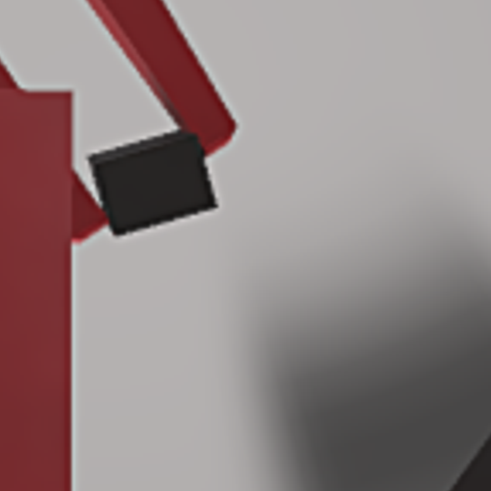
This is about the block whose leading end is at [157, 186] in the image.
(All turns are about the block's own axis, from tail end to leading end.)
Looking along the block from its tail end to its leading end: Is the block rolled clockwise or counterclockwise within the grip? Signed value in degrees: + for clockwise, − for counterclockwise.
-18
